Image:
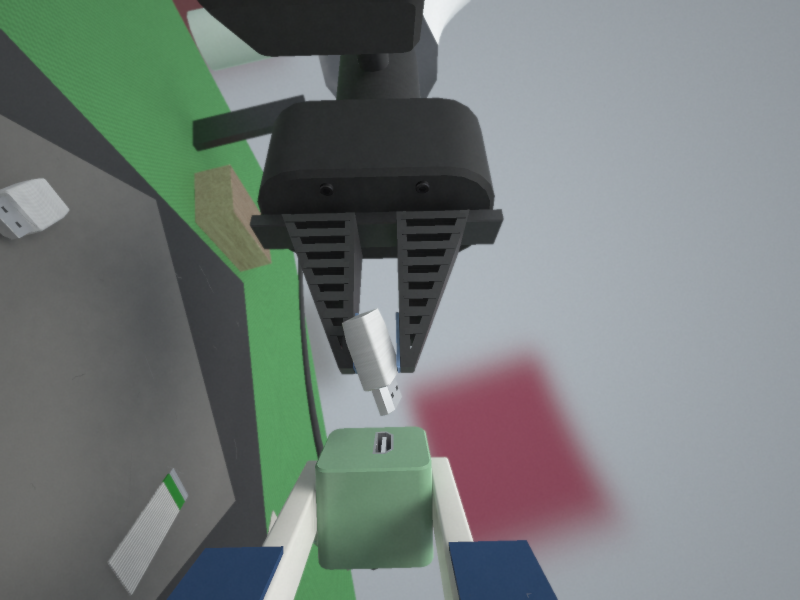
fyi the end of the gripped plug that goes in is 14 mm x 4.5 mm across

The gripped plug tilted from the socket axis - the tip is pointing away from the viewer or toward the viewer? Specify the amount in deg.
0.5 deg away
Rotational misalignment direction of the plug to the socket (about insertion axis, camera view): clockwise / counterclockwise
clockwise
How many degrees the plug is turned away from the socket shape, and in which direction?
14.3° clockwise
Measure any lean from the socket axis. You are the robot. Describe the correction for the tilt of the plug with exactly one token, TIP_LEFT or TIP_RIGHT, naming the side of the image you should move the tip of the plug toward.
TIP_LEFT
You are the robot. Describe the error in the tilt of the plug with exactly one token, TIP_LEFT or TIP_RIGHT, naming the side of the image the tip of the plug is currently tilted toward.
TIP_RIGHT
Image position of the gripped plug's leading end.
[392, 405]
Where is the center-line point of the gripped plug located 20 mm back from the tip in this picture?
[372, 348]
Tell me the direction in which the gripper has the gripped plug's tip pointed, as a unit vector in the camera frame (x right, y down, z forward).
[0.33, 0.94, 0.07]
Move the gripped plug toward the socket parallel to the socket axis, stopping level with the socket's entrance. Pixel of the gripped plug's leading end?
[393, 441]
